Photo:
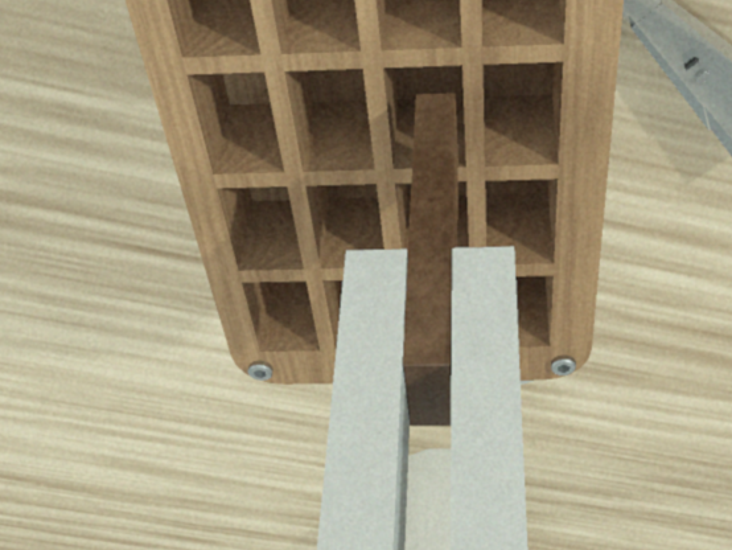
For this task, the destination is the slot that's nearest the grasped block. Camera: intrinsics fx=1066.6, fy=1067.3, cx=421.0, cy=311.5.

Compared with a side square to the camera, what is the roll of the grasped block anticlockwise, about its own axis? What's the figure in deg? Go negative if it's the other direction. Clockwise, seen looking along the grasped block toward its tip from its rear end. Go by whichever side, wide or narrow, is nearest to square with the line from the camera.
+4
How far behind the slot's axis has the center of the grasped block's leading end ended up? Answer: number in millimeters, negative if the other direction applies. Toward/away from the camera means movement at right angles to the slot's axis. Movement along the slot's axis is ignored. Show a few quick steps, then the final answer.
Tip at (437, 127), slot at (426, 119)
Gap along the axis ≈ 1.6 mm
Pushed straight in, it lands at (438, 121)
Its miss has a component of 1.5 px away from the viewer
Scale that way ≈ 5.02 px/mm
Offset = 1.5 / 5.02 = 0.3 mm
Answer: +0.3
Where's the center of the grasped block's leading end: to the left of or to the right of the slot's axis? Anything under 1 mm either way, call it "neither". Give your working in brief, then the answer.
Tip at (437, 127), slot at (426, 119)
Gap along the axis ≈ 1.6 mm
Pushed straight in, it lands at (438, 121)
Its miss has a component of 11.7 px to the right
Scale that way ≈ 6.23 px/mm
Offset = 11.7 / 6.23 = 1.9 mm
Answer: right
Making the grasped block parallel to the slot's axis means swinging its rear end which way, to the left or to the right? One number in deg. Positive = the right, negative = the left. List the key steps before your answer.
Tip at (437, 127)
50 mm back along its center line: (429, 384)
If it were straight, that would be at (431, 371)
The difference has a component of 1.3 px to the left
At about 7.75 px/mm, that's 1.3 / 7.75 = 0.2 mm
Its rear end leans asin(0.2 / 50) = 0° that way
Answer: 0
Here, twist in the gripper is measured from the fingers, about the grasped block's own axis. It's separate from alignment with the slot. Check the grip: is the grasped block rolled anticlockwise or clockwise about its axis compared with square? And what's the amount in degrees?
0 deg
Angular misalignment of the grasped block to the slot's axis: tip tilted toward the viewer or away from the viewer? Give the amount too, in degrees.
3 deg toward
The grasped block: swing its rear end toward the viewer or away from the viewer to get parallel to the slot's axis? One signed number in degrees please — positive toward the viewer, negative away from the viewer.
+3
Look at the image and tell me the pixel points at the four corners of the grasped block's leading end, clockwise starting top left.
(416, 93), (455, 92), (458, 159), (421, 160)
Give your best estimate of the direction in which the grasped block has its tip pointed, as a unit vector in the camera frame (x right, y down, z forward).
[0.03, -0.78, 0.63]
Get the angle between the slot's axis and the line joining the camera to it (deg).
38
